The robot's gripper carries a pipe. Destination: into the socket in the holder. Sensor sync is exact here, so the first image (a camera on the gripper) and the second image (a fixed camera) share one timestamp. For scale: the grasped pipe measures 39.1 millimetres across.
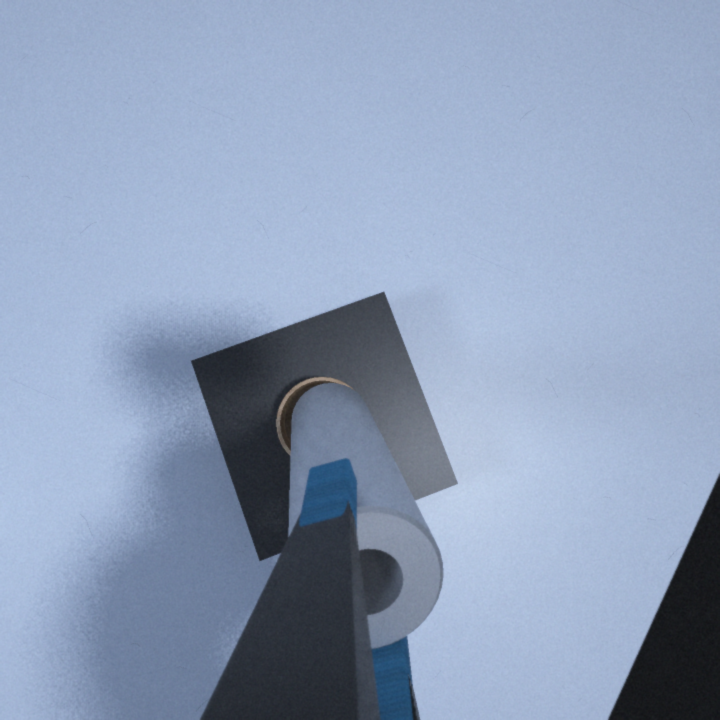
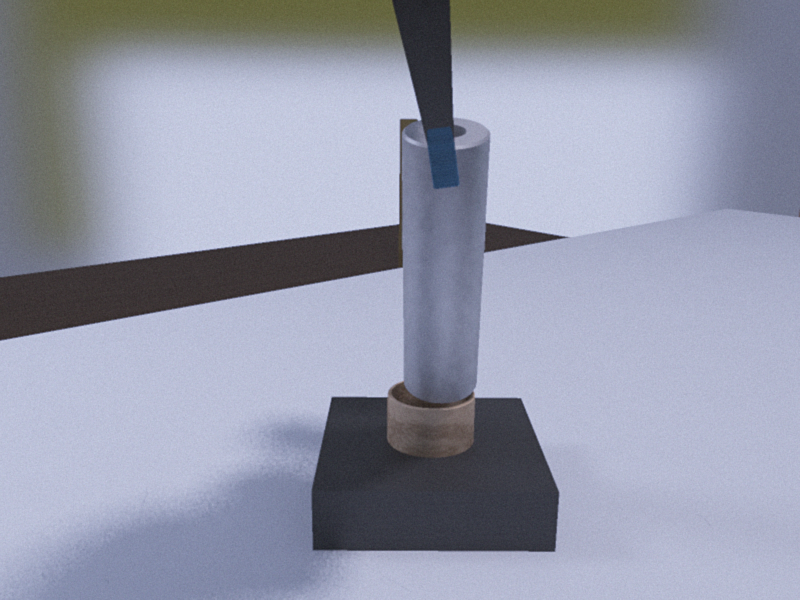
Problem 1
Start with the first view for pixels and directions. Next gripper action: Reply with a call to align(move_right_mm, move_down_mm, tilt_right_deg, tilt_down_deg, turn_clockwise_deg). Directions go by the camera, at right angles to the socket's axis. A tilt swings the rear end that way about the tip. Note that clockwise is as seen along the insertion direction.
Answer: align(-4.6, 0.7, -5, -16, 0)
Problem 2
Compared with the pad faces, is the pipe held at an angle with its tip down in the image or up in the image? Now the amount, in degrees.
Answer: down, 3°
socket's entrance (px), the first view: (322, 422)
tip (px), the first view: (330, 421)
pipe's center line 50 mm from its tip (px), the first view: (338, 456)
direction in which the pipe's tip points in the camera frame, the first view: [-0.12, -0.17, 0.98]
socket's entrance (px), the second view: (431, 392)
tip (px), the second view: (440, 379)
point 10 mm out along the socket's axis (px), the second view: (431, 375)
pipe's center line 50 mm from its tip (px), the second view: (442, 300)
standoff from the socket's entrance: 8 mm
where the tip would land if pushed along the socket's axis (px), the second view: (439, 393)
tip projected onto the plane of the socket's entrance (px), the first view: (331, 420)
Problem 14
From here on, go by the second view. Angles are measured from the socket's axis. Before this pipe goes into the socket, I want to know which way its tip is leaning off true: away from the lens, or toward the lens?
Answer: Away from the lens
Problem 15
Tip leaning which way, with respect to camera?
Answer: Away from the camera.
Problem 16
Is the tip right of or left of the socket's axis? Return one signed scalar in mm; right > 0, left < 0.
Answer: 5
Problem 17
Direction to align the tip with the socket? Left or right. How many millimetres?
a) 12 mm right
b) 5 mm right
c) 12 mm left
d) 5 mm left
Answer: d
